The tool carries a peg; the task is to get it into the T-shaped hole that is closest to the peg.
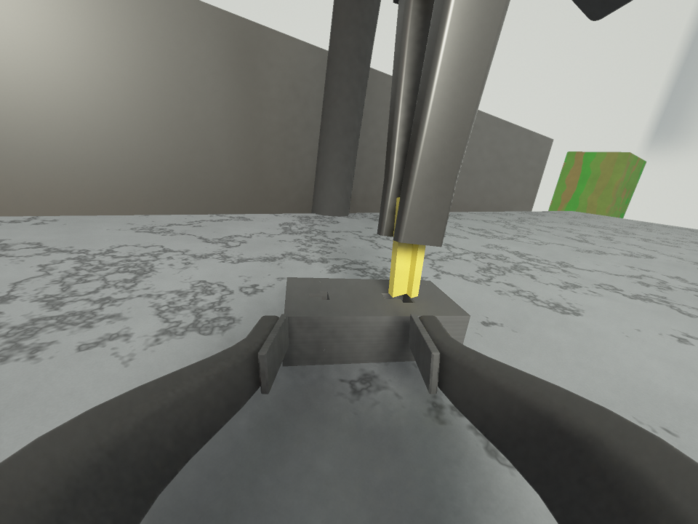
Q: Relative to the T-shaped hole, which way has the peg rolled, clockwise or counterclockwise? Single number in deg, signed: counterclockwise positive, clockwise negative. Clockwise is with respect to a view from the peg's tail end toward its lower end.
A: +14

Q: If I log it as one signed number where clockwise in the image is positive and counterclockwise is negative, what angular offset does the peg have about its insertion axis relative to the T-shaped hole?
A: -14°

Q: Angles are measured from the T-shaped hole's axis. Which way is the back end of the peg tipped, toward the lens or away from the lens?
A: Toward the lens

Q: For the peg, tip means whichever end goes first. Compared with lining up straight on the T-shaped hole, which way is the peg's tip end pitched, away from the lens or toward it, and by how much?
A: Away from the lens, 13°

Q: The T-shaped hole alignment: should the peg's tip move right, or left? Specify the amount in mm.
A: Left, 2 mm

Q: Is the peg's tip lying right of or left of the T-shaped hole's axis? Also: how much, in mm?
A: Right, 2 mm

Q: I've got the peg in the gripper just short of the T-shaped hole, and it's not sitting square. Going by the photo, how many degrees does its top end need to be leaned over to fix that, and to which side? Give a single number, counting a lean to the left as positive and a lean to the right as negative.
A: -3°

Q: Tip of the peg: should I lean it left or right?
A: Left.

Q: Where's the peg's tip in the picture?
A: [400, 292]

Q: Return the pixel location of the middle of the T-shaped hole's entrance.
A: [396, 296]

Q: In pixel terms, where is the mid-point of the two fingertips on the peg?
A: [406, 239]

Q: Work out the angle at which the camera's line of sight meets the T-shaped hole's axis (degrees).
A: 66°

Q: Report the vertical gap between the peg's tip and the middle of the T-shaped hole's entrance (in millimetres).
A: 2 mm

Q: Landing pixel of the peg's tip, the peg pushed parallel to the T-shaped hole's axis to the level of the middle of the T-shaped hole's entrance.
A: [400, 296]

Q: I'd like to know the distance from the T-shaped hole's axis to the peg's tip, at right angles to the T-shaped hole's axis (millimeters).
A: 2 mm

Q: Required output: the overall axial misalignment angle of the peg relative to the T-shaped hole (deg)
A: 13°
